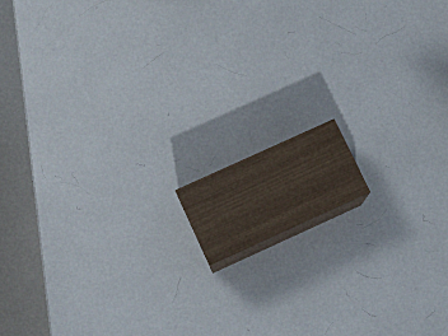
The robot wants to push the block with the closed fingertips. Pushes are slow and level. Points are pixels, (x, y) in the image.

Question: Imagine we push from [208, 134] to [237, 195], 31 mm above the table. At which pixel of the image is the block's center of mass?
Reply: [271, 198]

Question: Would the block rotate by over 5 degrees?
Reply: Yes
